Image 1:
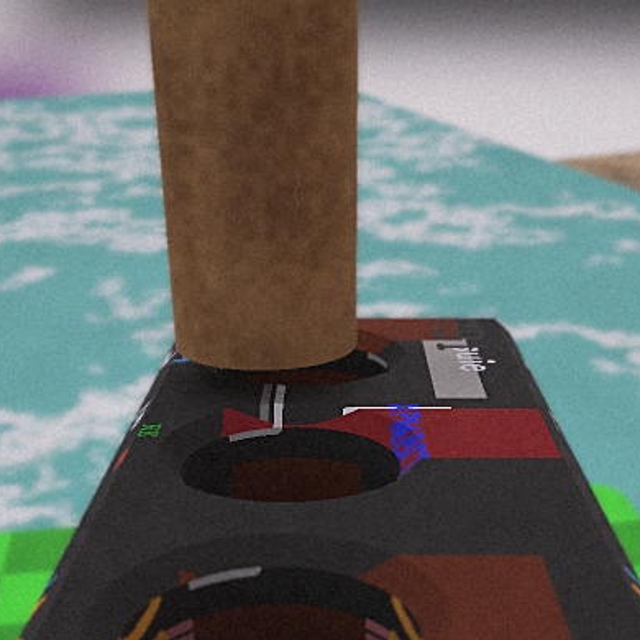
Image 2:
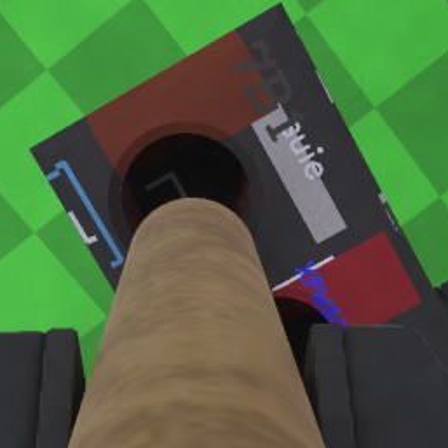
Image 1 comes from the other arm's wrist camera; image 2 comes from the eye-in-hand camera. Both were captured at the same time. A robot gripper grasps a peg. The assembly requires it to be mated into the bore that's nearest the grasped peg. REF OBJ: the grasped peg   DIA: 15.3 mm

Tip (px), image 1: (266, 342)
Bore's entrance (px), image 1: (302, 352)
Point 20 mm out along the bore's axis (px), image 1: (297, 111)
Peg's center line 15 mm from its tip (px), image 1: (259, 150)
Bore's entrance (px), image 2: (186, 200)
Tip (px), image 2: (192, 261)
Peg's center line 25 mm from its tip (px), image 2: (193, 310)
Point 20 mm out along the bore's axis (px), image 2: (185, 226)
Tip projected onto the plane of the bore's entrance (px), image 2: (192, 257)
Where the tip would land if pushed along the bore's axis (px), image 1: (267, 374)
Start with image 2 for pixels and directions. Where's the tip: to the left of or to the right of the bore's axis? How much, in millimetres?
0.8 mm right
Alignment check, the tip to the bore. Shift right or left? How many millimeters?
0.8 mm left
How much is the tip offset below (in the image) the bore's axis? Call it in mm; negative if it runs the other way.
+6.9
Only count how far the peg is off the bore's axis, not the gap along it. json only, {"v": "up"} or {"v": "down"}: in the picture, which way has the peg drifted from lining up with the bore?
{"v": "down"}
